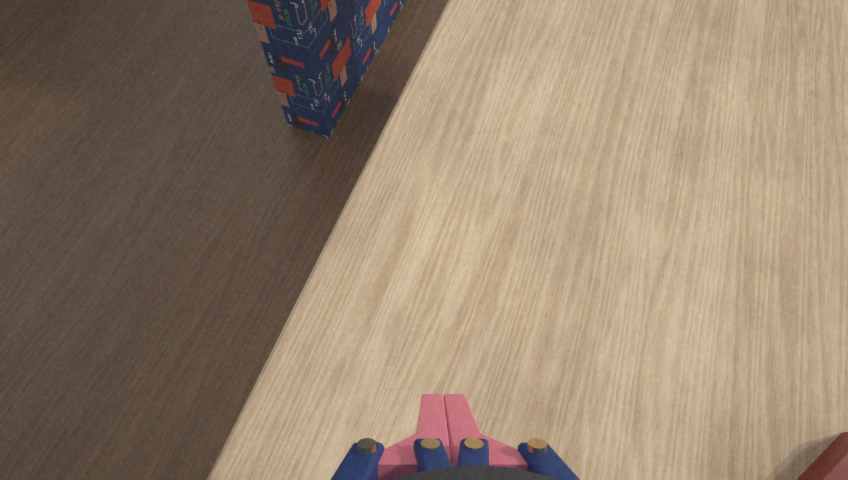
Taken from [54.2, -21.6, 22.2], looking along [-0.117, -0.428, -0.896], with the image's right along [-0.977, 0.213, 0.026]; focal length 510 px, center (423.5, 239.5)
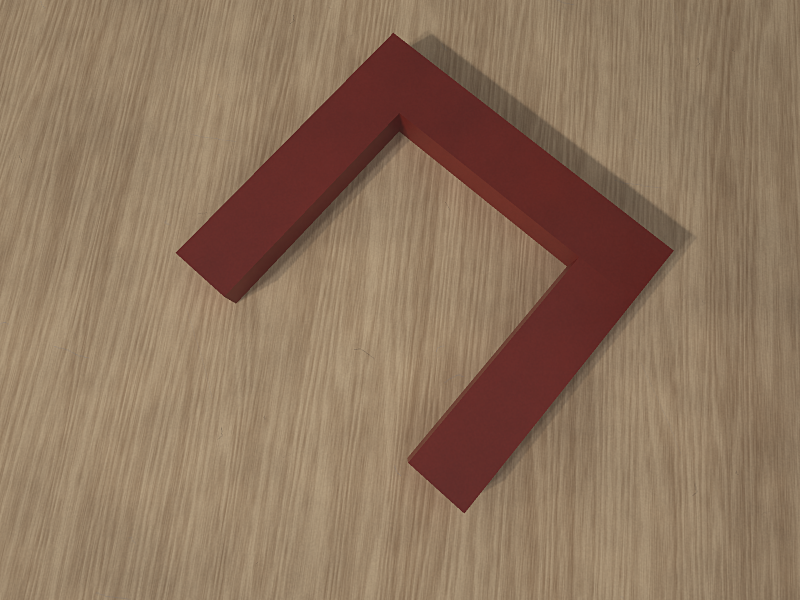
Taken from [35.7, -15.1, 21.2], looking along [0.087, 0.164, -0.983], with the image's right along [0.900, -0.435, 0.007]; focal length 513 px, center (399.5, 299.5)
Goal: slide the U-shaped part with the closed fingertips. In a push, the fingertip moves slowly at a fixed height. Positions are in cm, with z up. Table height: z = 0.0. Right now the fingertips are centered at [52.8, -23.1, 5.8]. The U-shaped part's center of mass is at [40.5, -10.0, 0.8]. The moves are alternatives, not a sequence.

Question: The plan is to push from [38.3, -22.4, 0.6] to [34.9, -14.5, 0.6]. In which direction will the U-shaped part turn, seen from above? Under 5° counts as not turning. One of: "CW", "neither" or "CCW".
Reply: CW

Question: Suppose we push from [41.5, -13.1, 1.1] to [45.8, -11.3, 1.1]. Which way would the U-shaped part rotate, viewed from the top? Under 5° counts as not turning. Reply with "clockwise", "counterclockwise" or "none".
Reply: counterclockwise

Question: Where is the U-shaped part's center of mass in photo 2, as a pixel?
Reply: [446, 232]
